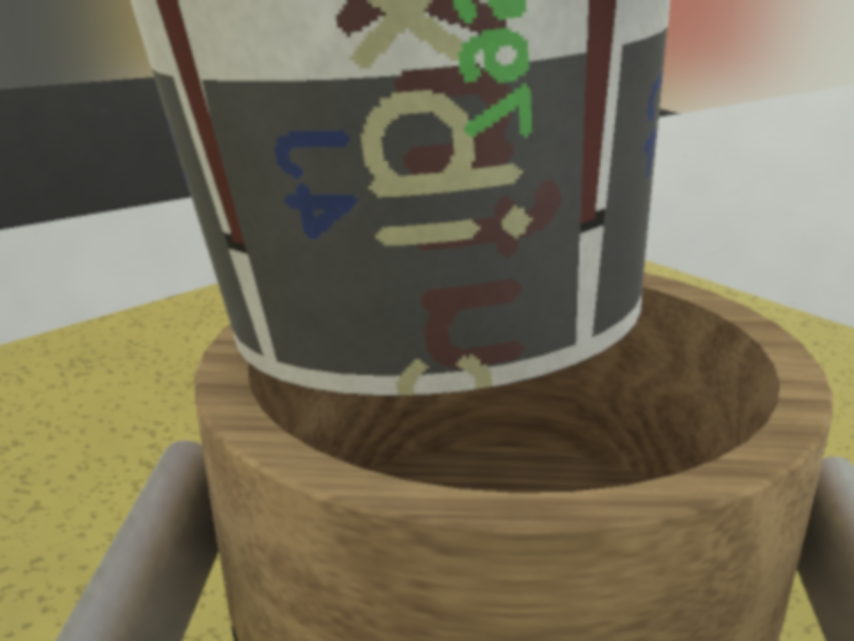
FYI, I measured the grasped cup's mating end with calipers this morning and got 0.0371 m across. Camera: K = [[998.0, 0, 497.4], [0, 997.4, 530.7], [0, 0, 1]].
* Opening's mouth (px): x=513, y=356
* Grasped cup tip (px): x=438, y=311
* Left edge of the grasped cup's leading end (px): x=241, y=324
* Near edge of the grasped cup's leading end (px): x=429, y=393
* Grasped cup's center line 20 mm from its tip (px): x=415, y=76
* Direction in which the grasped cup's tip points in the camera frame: [0.07, 0.85, 0.53]
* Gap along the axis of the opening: 5 mm
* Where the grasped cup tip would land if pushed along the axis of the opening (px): x=439, y=356
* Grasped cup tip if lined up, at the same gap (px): x=515, y=311
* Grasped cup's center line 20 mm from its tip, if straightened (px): x=436, y=77
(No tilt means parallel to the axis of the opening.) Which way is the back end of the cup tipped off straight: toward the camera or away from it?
The back end is tipped away from the camera.
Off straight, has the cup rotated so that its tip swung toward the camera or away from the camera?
Toward the camera
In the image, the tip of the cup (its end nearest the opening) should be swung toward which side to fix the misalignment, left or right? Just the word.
left
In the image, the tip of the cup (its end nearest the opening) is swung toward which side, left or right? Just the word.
right
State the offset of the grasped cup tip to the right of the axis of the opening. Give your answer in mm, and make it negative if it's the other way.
-7
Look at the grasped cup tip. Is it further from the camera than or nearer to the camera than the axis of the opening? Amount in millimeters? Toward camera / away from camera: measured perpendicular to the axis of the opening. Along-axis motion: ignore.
0 mm
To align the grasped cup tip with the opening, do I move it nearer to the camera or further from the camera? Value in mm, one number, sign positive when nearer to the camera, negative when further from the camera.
0
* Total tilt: 5°
